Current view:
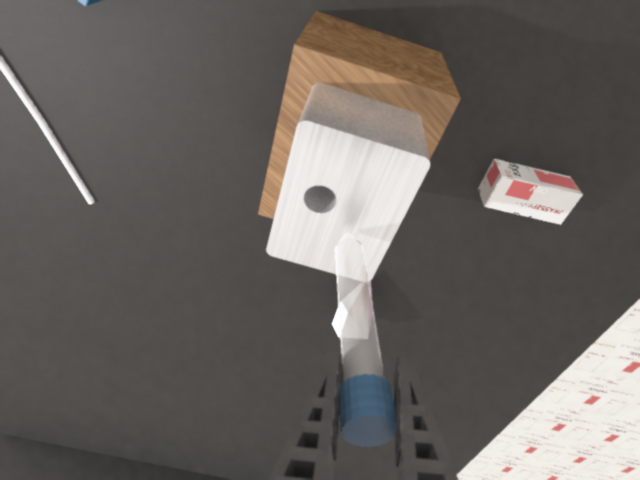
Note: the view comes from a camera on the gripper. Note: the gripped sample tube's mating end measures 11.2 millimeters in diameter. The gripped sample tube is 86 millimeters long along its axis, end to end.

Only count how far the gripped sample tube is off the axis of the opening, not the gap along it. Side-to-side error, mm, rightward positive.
13.6 mm
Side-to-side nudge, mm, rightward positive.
-13.6 mm
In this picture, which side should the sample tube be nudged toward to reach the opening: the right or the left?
It should be nudged toward the left.
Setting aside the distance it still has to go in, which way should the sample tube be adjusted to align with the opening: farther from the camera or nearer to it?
Nearer
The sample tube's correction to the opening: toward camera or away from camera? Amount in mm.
Toward camera, 13.2 mm.
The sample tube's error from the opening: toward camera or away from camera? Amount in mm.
Away from camera, 13.2 mm.
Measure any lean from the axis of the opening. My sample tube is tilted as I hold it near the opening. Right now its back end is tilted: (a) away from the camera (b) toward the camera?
b
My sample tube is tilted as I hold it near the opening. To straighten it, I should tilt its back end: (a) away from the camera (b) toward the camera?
a
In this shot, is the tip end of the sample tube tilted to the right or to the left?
It's tilted to the left.
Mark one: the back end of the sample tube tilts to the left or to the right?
right
